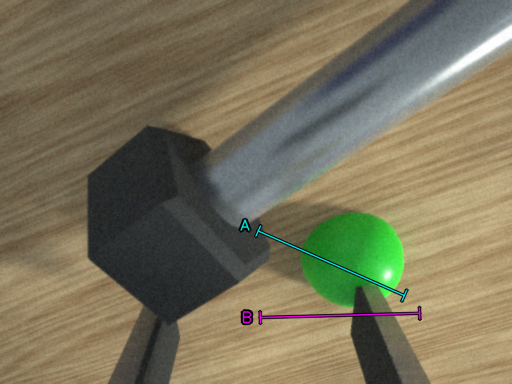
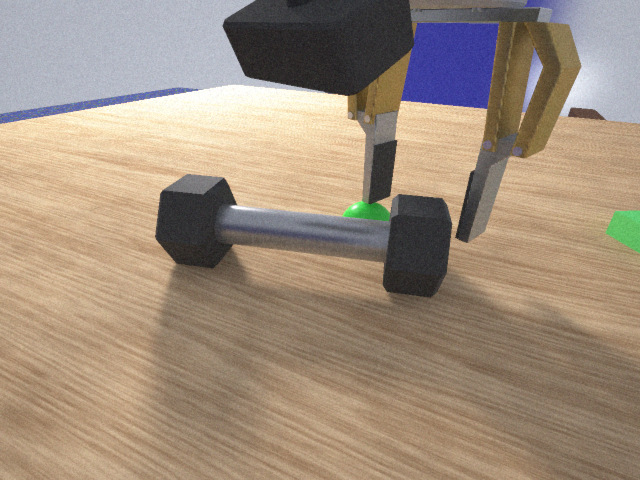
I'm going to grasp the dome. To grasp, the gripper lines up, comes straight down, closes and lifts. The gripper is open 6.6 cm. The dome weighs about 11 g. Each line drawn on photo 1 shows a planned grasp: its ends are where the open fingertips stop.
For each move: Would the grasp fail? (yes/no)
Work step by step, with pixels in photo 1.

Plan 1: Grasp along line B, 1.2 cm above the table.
Open fingertips: [260, 317] and [419, 313]
Way in: clear.
The fingers overlap it by 0.6 cm from their tips.
They meet a corner or a slope.
That's too steep for friction to hold.
Answer: yes
